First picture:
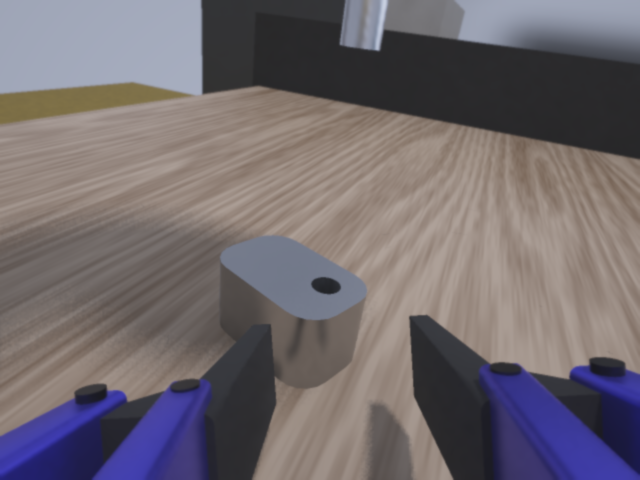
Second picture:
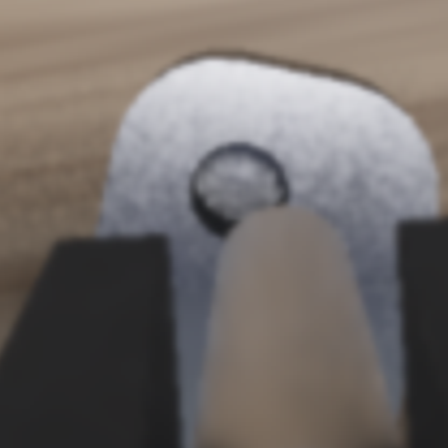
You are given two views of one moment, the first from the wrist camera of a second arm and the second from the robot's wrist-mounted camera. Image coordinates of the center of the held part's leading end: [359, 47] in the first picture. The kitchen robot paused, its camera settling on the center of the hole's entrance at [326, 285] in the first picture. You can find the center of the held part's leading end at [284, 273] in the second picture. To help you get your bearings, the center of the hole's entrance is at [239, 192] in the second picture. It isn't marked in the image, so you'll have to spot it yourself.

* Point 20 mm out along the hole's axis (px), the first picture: [334, 233]
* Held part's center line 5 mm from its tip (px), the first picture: [363, 25]
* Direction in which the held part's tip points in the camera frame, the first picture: [-0.12, 0.88, 0.46]
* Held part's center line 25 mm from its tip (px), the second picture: [287, 323]
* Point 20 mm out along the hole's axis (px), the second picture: [237, 212]
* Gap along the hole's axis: 74.9 mm
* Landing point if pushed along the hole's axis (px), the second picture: [278, 180]
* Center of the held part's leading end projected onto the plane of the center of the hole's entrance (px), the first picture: [322, 292]
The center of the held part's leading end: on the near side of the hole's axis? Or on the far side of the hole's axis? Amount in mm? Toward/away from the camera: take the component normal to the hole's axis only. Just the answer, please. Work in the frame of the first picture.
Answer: 4.2 mm to the near side
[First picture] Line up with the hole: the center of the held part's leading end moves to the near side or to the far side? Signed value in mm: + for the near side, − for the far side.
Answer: -4.2
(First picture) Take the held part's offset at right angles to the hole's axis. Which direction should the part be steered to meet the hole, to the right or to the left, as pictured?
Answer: It should be steered to the right.
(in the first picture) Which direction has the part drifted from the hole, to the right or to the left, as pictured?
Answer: It has drifted to the left.
